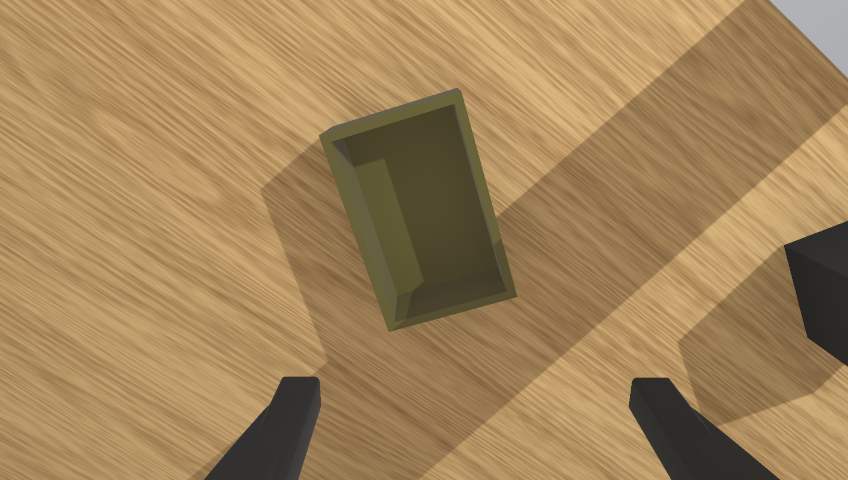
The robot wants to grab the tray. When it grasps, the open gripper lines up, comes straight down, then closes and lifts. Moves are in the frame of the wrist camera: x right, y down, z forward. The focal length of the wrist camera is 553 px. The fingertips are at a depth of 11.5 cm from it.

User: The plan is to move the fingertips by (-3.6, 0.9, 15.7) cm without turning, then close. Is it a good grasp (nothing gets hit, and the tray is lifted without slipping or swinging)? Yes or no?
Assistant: No

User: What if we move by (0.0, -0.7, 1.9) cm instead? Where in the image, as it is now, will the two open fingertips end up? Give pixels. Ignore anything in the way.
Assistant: (335, 342) and (599, 343)

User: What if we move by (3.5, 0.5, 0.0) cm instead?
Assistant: (491, 414) and (800, 415)
